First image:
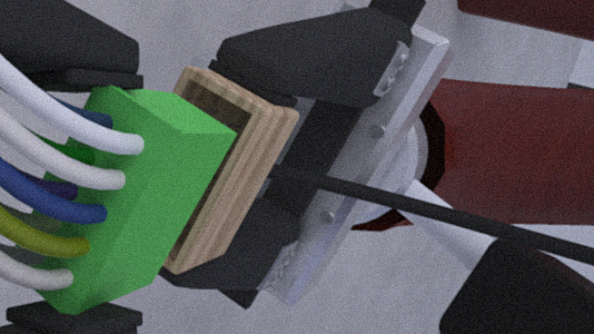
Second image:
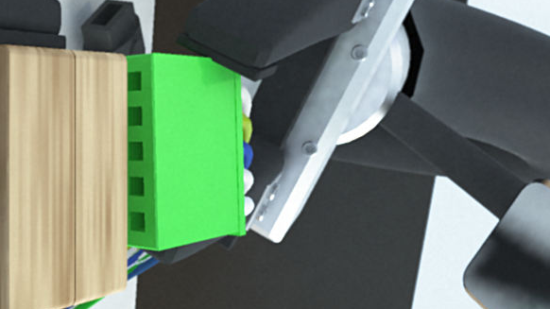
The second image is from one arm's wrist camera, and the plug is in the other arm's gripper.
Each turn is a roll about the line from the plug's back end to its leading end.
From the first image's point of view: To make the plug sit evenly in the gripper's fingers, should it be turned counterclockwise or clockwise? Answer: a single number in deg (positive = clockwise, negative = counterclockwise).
-31

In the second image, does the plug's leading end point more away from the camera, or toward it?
Toward

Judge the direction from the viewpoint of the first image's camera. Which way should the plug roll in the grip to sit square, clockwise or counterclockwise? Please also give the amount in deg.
Counterclockwise, 31°

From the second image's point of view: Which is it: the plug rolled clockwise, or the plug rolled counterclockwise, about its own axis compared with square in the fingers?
Counterclockwise

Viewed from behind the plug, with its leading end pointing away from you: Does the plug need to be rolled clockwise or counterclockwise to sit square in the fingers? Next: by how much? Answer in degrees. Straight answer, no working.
Counterclockwise, 31°
